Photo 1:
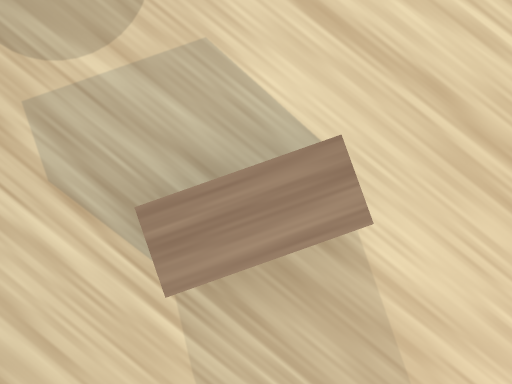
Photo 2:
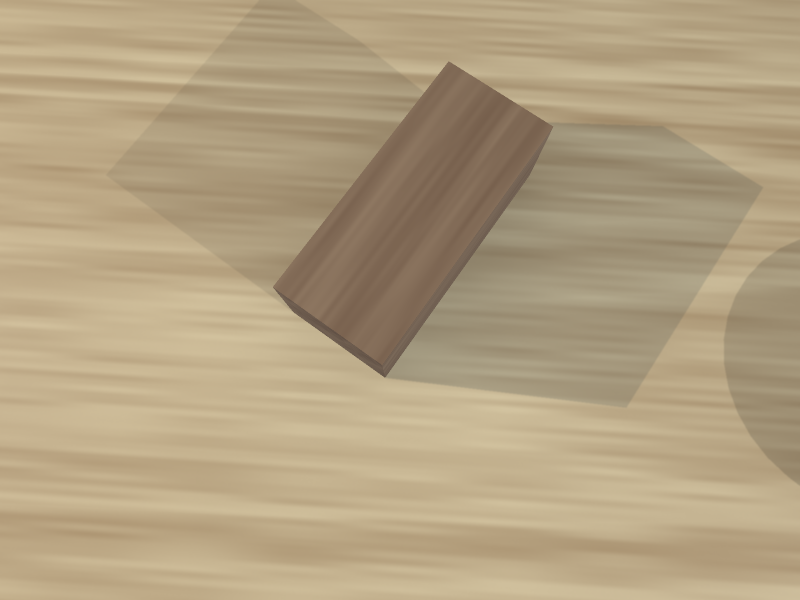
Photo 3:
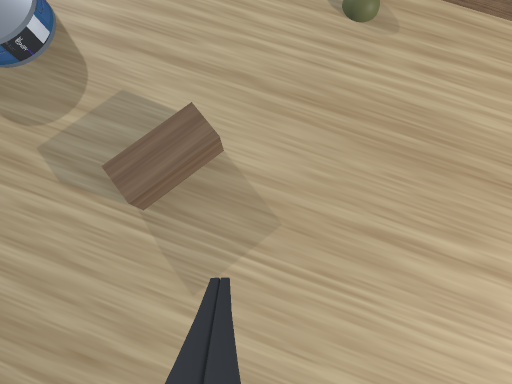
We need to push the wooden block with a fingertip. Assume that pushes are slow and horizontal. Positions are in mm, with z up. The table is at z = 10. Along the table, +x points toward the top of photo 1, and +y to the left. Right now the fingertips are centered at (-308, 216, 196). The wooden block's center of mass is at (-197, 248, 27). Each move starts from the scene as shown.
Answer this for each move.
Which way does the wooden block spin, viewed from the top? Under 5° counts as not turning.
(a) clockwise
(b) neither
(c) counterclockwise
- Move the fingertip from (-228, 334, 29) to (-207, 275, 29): b
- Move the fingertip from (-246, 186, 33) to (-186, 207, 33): c
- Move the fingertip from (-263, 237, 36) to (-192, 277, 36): a
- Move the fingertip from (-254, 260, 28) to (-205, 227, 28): c
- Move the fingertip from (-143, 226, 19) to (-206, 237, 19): a
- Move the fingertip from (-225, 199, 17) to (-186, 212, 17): c
